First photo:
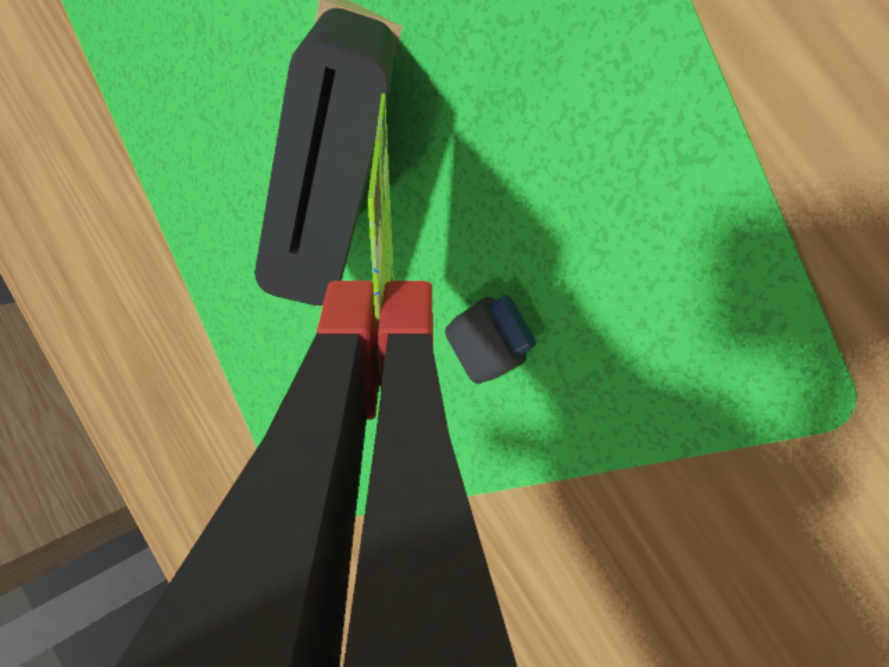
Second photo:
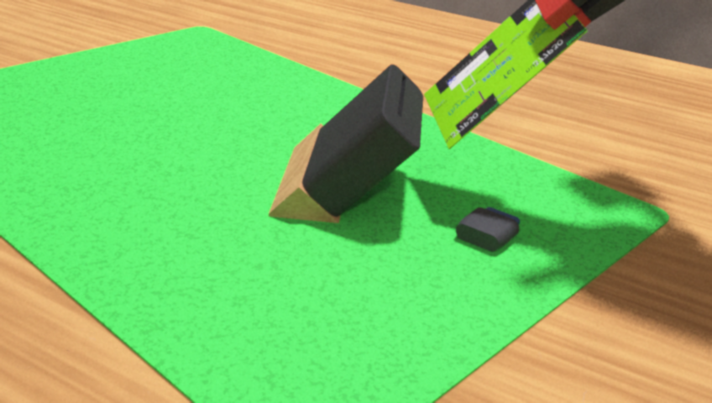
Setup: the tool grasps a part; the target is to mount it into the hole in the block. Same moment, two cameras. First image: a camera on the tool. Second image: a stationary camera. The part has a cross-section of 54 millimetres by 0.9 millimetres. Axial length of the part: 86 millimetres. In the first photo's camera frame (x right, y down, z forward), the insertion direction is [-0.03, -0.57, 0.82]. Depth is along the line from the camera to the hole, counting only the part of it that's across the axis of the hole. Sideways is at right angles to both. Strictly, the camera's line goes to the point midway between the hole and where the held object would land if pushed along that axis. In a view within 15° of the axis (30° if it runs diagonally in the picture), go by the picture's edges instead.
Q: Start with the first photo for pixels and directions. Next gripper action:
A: Swing the part's back end 4° away from the camera, pivoting on its tip. Turn it 17° clockwise, as seen from its back end. Shift the part 22.6 mm left. Then guide it straight in.
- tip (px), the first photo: (388, 192)
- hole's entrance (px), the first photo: (310, 168)
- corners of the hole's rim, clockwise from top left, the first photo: (325, 66), (335, 69), (297, 254), (288, 252)
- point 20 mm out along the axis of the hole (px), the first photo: (300, 195)
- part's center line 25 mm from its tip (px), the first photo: (386, 224)
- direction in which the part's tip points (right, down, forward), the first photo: [-0.06, -0.51, 0.86]
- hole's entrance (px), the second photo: (402, 94)
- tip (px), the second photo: (435, 120)
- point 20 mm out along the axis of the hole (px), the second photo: (430, 69)
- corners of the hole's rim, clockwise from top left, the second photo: (402, 74), (406, 78), (401, 117), (397, 113)
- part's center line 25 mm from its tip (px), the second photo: (471, 88)
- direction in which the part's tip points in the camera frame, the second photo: [-0.71, 0.62, 0.34]
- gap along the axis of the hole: 2.9 mm
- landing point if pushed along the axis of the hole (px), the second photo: (431, 124)
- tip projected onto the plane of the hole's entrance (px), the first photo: (388, 188)
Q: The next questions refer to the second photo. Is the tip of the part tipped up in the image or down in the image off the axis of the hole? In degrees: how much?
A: 1° down
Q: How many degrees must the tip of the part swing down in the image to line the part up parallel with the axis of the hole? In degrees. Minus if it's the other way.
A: -1
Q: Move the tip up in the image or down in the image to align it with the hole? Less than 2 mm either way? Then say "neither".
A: up
